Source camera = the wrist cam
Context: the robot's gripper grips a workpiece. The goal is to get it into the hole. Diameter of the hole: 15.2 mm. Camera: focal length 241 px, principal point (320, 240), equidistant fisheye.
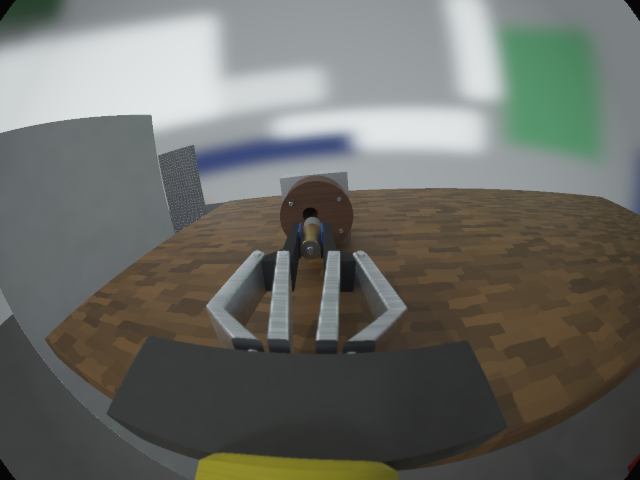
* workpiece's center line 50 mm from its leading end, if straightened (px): (311, 250)
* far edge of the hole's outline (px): (310, 222)
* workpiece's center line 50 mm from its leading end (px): (310, 250)
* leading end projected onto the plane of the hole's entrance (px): (312, 215)
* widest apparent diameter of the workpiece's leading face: 17 px
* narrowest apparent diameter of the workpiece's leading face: 16 px
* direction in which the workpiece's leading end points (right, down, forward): [0.00, -0.39, 0.92]
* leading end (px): (312, 224)
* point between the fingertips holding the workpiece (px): (311, 236)
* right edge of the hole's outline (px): (318, 215)
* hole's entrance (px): (310, 215)
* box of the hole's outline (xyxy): [302, 207, 318, 222]
